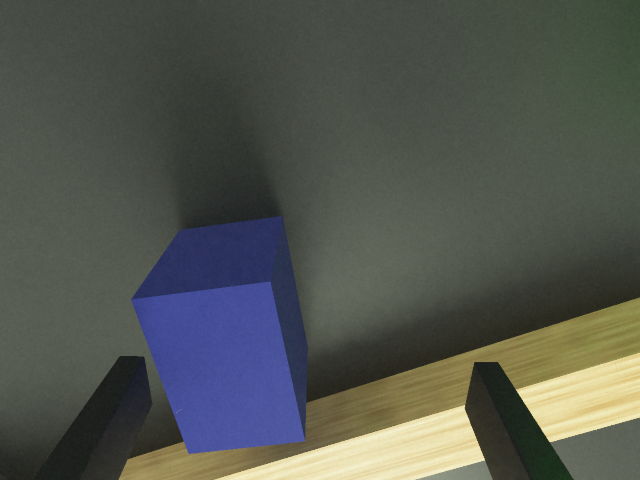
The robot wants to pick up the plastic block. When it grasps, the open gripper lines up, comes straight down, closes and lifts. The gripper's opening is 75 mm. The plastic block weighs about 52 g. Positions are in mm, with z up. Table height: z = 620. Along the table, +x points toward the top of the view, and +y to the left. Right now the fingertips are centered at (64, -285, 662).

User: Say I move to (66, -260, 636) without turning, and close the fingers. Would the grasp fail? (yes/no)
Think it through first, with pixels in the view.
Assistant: Open fingertips: (86, 314) and (352, 319)
Their height above the table: 16 mm
Way in: clear.
The fingers overlap it by 22 mm from their tips.
Width at the pads: 33 mm
Once gripped, the pads press on it about 5° from head-on.
Weight: about 52 g
Center of mass: (238, 328), 2 mm horizontally from the middle of where it's gripped
The pads can hold that.
Answer: no

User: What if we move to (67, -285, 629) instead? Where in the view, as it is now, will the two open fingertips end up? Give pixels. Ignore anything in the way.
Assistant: (184, 295) and (436, 299)
